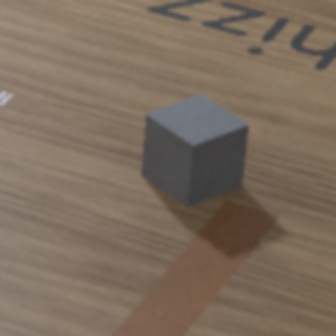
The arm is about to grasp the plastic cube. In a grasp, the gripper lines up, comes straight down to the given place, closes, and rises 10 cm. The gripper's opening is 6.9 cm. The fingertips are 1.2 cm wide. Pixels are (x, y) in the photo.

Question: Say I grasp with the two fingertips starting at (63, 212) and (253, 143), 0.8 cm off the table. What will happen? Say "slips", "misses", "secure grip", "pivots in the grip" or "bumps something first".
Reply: secure grip
